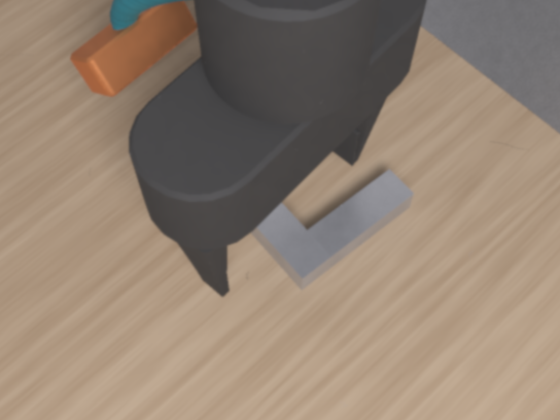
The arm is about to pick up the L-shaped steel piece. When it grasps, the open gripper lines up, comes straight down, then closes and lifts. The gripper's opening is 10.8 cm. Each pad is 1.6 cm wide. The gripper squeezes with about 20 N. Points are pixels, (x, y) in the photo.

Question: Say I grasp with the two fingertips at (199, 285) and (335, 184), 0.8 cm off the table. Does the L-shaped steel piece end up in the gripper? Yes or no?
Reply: Yes
